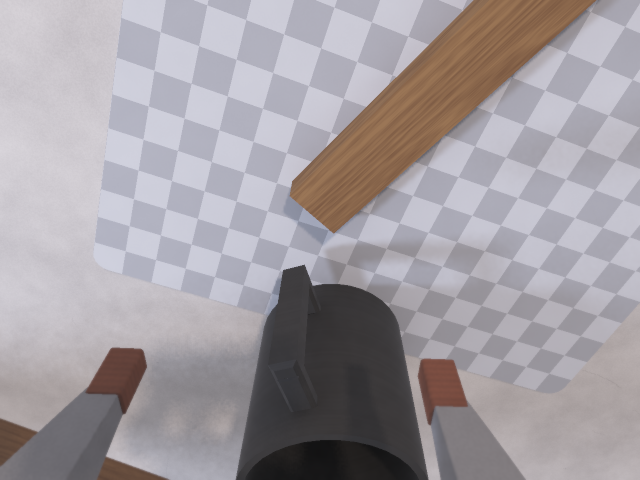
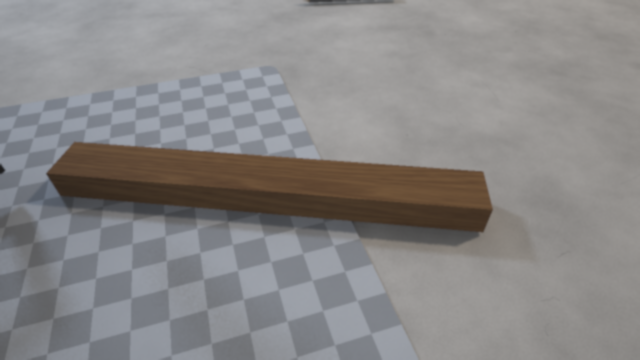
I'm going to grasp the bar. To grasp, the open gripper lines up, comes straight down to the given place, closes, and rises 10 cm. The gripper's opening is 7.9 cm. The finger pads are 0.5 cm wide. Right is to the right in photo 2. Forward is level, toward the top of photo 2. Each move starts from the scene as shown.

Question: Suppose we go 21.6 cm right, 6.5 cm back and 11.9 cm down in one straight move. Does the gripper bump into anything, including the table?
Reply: Yes

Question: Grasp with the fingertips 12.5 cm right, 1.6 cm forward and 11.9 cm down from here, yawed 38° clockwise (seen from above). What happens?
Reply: A finger hits the bar on the way in.

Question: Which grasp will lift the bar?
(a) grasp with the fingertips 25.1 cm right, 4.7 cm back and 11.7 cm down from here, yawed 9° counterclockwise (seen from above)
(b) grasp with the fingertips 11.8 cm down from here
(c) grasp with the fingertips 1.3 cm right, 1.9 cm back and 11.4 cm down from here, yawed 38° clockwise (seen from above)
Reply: (c)
